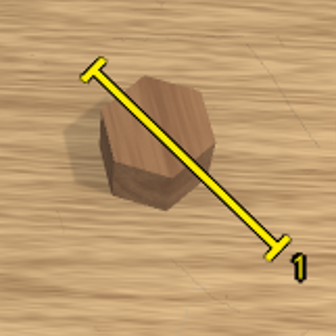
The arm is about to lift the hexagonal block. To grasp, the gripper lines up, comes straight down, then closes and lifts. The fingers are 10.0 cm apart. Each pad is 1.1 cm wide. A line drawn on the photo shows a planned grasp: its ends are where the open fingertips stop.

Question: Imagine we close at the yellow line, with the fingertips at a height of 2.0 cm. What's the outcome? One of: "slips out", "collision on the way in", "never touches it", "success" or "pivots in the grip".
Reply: success
